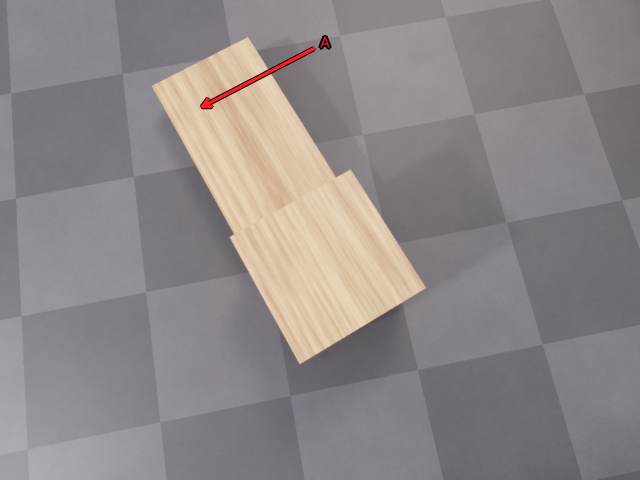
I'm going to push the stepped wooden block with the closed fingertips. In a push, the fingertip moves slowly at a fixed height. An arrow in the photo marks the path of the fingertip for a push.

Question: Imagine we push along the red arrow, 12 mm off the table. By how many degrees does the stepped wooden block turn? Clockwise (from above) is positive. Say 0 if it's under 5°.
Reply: -25

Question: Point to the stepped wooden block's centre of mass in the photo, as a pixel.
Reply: (292, 216)
